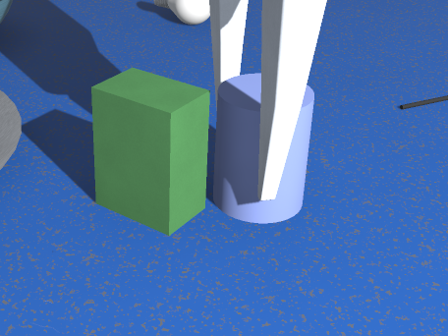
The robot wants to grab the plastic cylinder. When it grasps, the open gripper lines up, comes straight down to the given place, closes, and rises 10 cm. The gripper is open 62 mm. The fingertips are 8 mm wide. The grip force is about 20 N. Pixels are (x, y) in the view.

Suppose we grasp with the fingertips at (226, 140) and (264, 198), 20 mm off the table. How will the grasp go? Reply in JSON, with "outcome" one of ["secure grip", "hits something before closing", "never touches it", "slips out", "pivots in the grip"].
{"outcome": "secure grip"}
